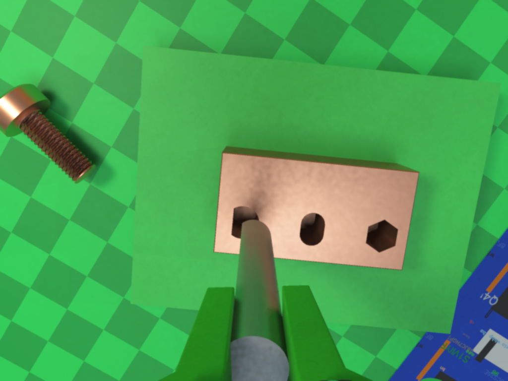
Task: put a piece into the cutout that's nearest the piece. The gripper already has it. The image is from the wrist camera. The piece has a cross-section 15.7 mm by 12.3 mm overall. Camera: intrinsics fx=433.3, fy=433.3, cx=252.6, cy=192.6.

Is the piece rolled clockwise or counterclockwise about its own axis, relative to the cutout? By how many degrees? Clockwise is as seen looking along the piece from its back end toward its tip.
7 deg counterclockwise
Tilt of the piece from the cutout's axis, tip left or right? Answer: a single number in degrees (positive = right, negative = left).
0
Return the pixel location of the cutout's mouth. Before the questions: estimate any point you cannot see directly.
[242, 222]
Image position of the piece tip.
[253, 237]
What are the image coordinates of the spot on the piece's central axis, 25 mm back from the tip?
[252, 256]
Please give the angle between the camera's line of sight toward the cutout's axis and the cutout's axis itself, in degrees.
15
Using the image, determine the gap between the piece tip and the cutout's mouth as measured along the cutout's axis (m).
0.0217
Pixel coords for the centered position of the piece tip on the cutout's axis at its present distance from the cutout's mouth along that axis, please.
[241, 235]
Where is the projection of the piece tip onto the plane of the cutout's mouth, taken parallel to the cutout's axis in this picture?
[253, 224]
